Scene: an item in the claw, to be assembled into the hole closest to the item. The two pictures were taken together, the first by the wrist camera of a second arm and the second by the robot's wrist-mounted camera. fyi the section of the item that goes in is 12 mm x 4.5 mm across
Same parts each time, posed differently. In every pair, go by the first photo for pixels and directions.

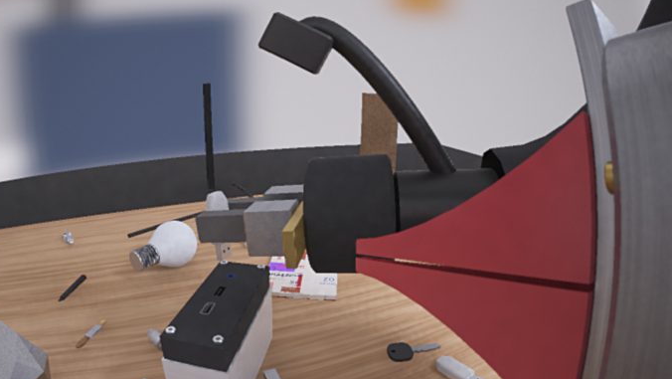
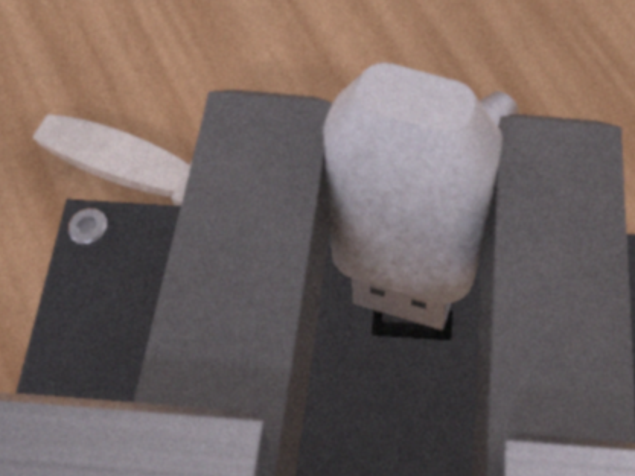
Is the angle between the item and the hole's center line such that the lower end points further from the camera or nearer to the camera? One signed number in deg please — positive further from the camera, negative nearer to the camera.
-5.1
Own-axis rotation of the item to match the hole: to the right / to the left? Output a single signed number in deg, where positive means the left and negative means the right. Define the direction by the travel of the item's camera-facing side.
-12.6
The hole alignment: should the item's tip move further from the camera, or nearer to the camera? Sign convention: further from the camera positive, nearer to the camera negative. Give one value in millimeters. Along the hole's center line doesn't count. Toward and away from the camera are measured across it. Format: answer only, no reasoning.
2
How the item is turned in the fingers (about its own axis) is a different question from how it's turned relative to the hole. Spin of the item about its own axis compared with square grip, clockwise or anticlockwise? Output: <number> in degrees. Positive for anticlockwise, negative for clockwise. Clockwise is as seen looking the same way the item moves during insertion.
-12.6
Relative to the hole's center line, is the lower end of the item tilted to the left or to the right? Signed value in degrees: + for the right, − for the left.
5.0
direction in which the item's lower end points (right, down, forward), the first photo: [0.11, 0.95, 0.29]

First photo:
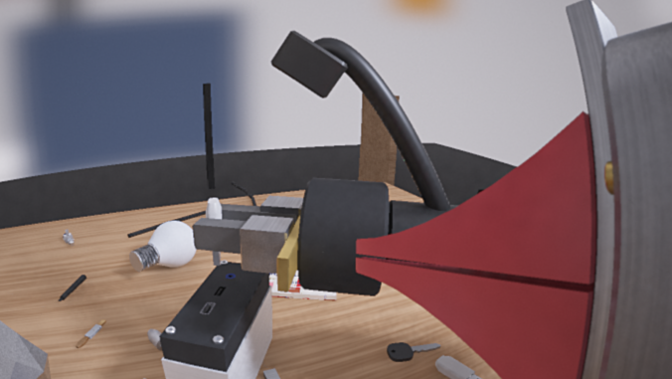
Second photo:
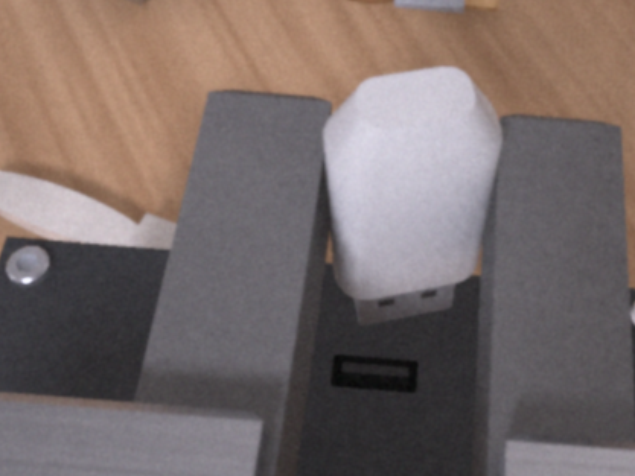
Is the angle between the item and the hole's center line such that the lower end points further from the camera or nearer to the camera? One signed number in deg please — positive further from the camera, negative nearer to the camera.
0.0
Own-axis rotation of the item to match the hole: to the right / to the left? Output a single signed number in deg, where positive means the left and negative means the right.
17.2
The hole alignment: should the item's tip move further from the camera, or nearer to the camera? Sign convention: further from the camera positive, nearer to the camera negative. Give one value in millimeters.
-4
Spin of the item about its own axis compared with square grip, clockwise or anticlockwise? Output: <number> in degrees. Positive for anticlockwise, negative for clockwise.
17.2
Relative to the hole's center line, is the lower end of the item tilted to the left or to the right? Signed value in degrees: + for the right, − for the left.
0.0
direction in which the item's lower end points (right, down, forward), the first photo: [0.01, 0.93, 0.36]

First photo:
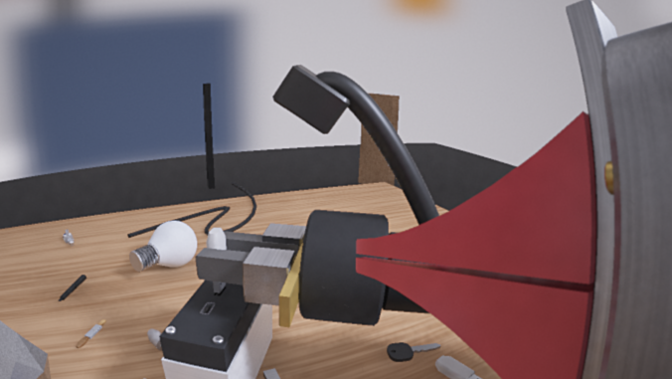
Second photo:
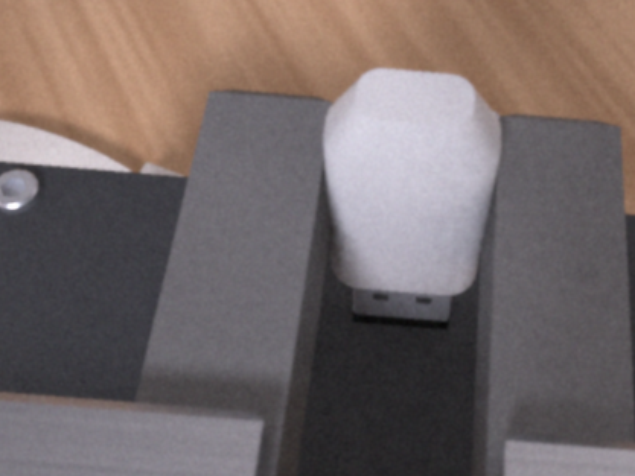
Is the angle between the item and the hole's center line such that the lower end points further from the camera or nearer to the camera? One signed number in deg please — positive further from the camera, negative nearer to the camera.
0.0
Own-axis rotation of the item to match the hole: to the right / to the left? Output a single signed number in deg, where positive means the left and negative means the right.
0.0
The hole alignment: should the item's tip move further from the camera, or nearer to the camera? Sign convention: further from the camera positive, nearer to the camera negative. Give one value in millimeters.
0
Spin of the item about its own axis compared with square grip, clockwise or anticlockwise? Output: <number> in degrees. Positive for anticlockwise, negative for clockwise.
0.0
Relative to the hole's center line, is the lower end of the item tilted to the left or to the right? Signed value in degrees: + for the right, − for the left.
0.0
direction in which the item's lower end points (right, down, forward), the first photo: [0.01, 0.93, 0.36]

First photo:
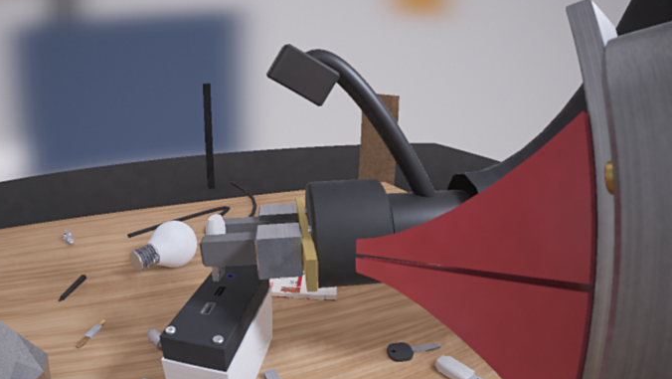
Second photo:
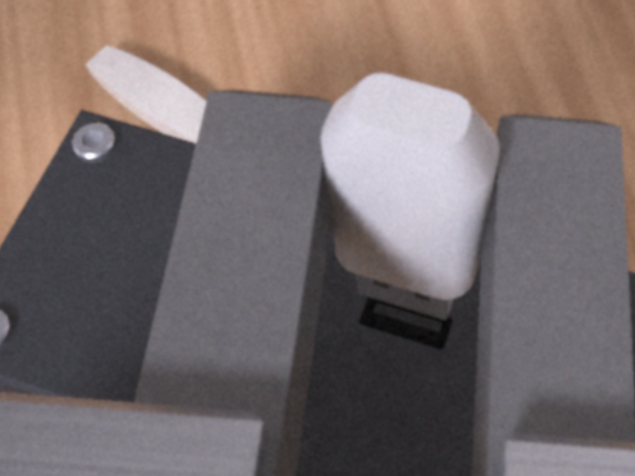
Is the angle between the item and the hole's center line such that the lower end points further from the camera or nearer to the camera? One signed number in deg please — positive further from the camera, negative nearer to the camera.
0.2
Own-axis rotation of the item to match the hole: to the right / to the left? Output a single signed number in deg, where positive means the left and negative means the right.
0.0
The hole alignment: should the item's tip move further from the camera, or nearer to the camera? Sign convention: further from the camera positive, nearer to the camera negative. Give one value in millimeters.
0
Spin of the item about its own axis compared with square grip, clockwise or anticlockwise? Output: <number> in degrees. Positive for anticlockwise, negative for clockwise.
-13.4
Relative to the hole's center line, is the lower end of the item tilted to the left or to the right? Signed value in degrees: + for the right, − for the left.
0.1
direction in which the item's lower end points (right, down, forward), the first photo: [0.01, 0.93, 0.37]

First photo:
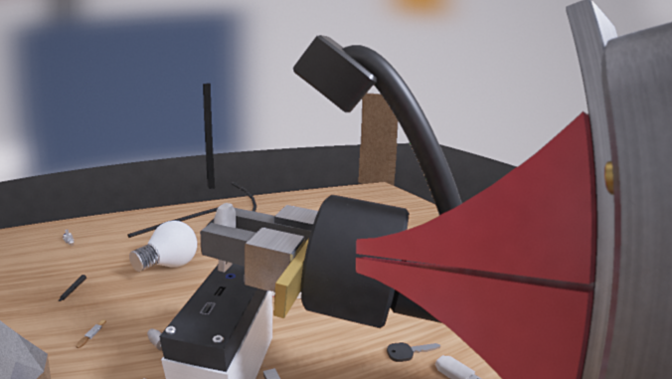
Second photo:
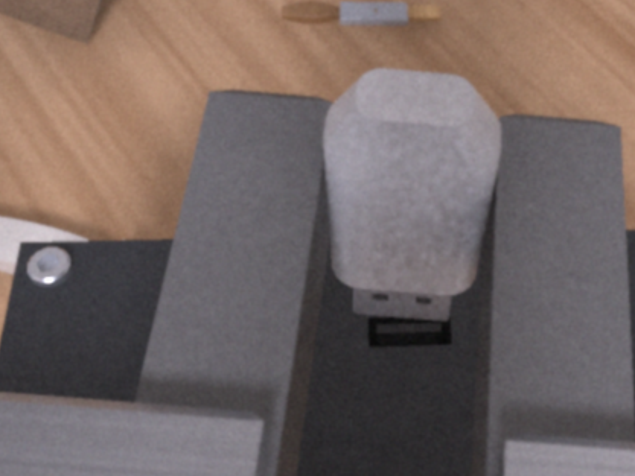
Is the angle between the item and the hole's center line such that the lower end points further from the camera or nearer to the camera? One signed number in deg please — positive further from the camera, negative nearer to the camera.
3.2
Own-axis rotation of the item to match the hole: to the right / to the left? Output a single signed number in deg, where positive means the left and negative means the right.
-7.8
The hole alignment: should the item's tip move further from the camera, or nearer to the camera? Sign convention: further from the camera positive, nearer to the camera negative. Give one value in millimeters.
5
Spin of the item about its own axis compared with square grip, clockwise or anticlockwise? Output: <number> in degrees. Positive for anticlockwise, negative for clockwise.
0.0
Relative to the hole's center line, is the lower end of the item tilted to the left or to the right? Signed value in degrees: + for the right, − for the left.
-2.9
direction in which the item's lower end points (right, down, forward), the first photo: [-0.05, 0.91, 0.41]
